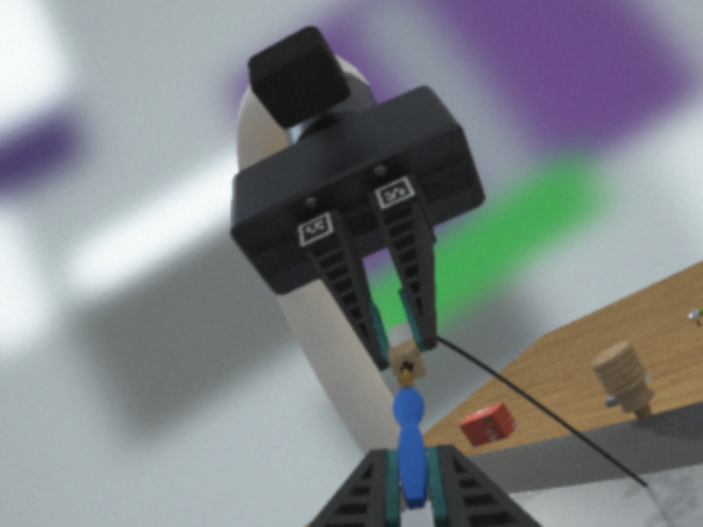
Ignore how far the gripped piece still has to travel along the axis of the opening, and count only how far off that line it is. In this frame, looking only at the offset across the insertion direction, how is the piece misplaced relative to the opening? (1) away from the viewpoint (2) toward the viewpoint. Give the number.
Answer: 1

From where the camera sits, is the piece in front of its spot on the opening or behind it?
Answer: behind

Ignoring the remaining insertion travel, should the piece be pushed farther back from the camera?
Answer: No.
